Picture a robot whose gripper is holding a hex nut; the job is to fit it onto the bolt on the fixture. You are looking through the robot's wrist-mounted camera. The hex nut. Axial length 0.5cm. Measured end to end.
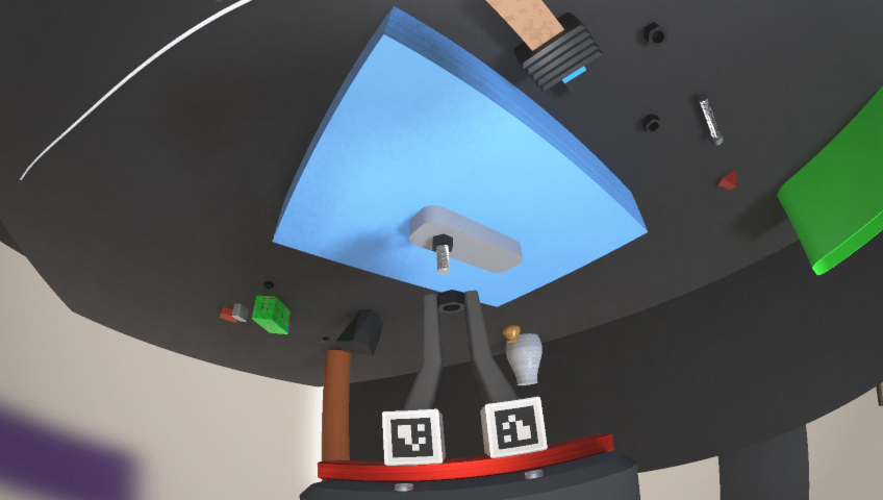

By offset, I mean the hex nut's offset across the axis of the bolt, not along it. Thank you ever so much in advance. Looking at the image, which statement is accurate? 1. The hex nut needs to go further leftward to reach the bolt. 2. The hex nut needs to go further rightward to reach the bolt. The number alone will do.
1

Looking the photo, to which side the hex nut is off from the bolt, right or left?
Right

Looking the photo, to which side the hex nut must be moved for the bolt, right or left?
Left

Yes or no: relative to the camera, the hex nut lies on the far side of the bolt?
No

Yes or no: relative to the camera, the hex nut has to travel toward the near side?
No
